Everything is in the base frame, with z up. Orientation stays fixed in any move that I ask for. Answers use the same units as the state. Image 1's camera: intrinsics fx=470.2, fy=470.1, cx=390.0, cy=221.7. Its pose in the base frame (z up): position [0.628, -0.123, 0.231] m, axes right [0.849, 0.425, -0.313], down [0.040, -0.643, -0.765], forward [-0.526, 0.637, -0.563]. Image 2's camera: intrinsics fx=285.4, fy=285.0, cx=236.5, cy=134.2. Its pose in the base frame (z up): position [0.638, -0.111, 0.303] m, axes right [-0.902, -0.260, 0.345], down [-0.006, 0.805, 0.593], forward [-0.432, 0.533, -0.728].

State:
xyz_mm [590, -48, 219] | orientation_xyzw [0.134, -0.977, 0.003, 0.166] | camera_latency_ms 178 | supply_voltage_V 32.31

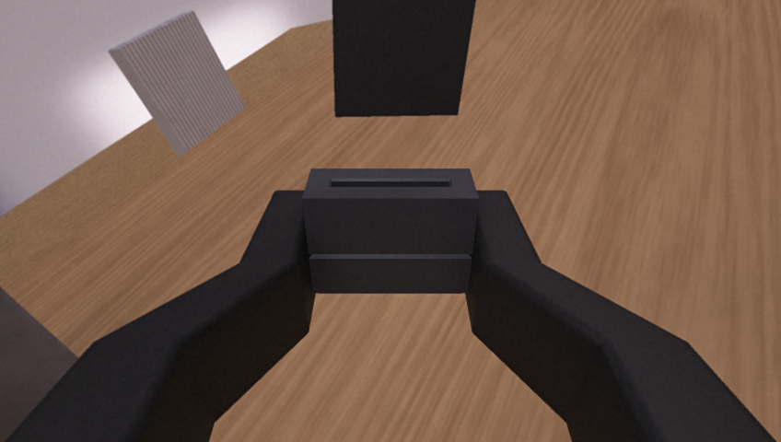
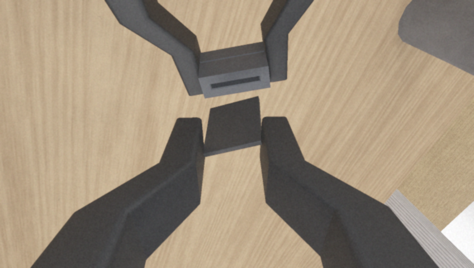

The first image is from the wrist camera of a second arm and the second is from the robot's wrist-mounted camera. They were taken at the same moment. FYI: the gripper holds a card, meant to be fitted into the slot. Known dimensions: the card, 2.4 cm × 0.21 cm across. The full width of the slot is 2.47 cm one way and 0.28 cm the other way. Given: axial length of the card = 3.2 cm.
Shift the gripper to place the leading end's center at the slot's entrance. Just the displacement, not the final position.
[-4, -5, -13]
